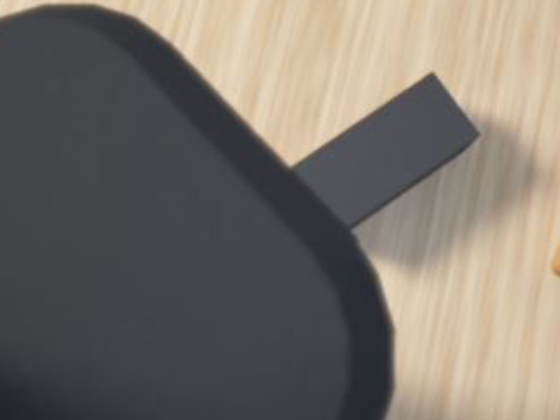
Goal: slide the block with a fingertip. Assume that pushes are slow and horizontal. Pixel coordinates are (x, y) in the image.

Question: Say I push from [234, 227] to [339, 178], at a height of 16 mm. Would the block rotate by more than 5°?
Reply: No.
